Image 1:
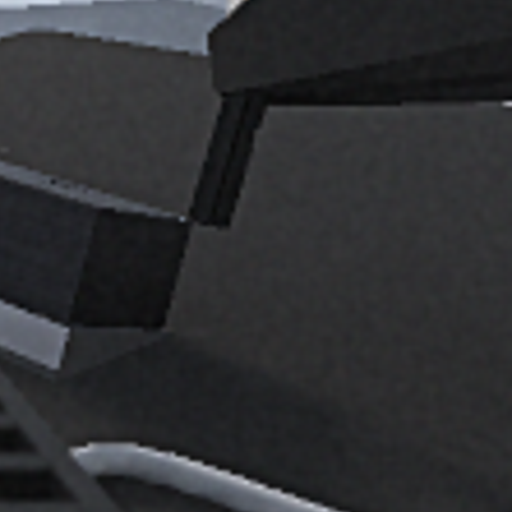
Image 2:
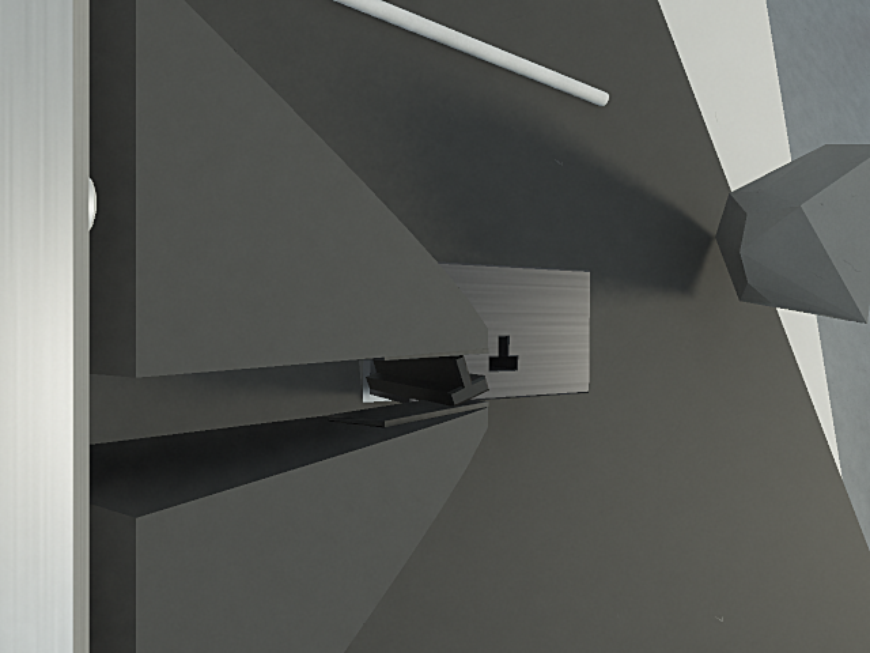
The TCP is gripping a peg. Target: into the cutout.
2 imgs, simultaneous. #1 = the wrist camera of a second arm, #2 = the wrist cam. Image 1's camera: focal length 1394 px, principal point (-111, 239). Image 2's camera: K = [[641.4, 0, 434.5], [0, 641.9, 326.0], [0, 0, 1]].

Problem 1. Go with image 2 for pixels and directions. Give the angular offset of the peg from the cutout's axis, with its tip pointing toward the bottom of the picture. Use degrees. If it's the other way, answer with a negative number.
+0.6
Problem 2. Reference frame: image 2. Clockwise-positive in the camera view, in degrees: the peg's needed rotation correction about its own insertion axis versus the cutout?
19.7°
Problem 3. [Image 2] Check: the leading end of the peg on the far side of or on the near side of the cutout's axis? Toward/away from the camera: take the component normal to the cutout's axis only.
near side
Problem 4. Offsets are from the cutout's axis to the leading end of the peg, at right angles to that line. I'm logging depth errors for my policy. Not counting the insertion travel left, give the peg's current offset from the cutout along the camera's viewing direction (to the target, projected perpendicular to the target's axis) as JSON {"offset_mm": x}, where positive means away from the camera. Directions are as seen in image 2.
{"offset_mm": -33}
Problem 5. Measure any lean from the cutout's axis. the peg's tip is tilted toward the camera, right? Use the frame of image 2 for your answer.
no
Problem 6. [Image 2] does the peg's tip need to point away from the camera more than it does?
no
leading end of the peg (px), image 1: (205, 224)
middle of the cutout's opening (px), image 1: (61, 184)
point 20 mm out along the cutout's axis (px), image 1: (86, 89)
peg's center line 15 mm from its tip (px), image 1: (228, 148)
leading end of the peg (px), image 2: (378, 365)
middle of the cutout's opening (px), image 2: (503, 353)
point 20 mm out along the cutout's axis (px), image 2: (557, 358)
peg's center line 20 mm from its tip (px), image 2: (419, 371)
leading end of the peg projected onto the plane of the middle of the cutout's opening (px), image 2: (377, 365)
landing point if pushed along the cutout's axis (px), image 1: (204, 227)
